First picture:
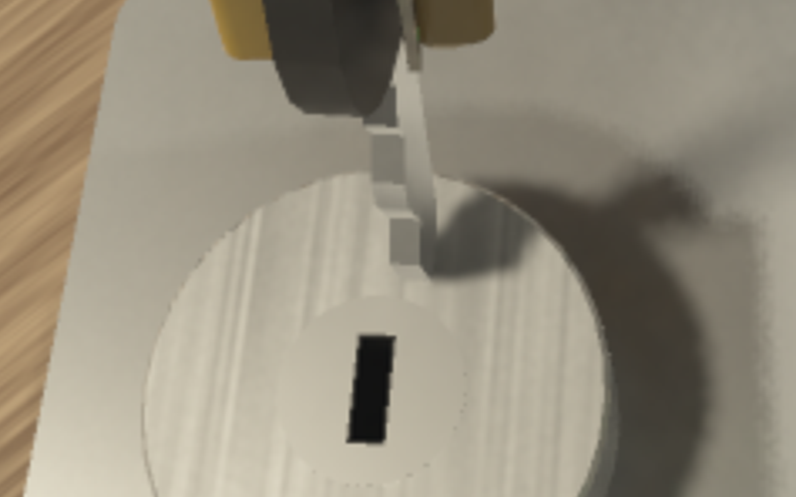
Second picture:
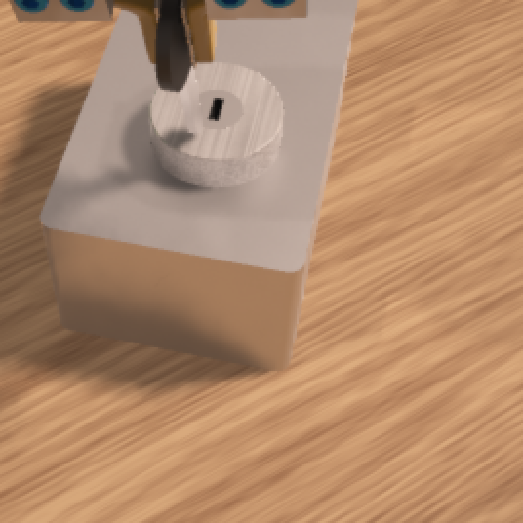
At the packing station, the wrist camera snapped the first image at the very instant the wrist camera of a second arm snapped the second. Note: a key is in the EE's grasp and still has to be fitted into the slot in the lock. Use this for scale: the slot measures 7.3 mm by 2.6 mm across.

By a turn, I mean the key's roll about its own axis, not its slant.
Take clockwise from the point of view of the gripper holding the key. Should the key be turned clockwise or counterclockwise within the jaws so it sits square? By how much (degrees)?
9° counterclockwise
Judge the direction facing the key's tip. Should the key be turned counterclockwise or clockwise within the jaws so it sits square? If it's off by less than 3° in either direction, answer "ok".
clockwise
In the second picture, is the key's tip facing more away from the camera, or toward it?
away
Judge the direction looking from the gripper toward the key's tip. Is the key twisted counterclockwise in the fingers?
no
